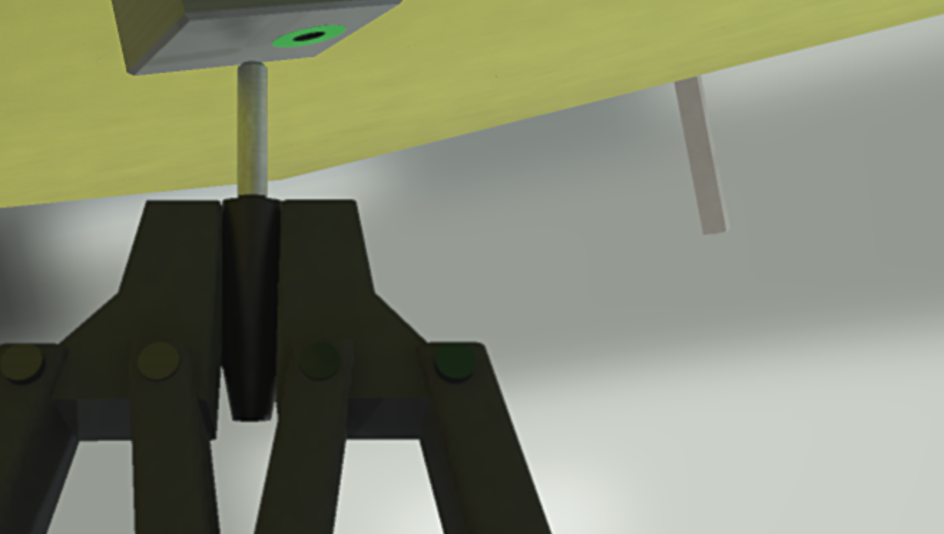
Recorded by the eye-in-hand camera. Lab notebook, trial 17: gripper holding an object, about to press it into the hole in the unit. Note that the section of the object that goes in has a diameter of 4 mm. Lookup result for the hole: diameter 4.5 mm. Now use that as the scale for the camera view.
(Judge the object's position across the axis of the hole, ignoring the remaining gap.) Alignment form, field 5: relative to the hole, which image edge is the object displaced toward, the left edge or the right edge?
Left edge
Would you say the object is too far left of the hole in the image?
Yes
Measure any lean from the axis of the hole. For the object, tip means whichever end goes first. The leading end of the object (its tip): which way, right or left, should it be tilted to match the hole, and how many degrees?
Left, 12°
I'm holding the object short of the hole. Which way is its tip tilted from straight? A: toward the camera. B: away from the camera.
B
